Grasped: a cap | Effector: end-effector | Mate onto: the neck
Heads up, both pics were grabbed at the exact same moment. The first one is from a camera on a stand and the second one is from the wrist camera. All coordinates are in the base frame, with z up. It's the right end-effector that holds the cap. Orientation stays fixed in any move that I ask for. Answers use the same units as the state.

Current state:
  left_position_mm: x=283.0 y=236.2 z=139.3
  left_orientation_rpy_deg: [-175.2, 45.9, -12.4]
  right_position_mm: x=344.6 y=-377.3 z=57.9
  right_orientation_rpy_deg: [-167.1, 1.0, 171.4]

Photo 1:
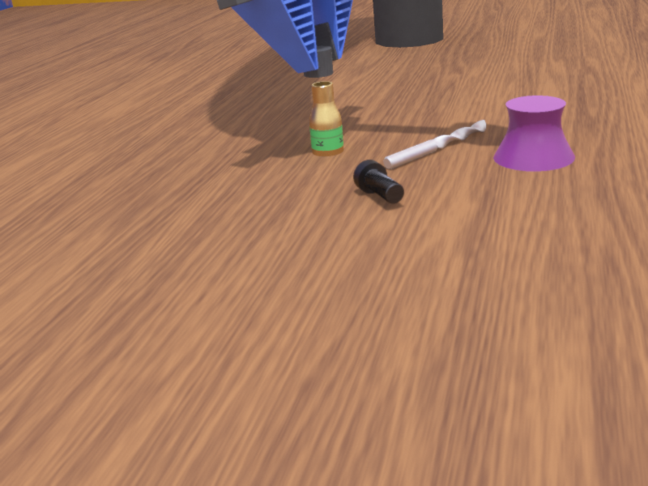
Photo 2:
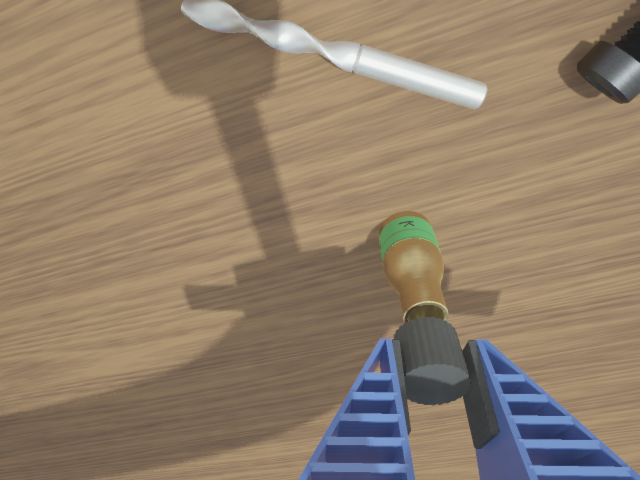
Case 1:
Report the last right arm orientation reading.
[-167.1, 1.0, 171.4]
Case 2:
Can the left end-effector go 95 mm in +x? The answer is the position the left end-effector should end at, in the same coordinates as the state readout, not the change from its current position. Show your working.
Now at x=283.0 y=236.2 z=139.3
Move by x=95.0 y=0.0 z=0.0
x: 283.0 + 95.0 = 378.0
y: 236.2 + 0.0 = 236.2
z: 139.3 + 0.0 = 139.3
=> x=378.0 y=236.2 z=139.3
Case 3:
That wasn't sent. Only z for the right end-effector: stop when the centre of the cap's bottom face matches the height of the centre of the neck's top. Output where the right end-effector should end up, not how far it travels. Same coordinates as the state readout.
x=344.6 y=-377.3 z=52.0
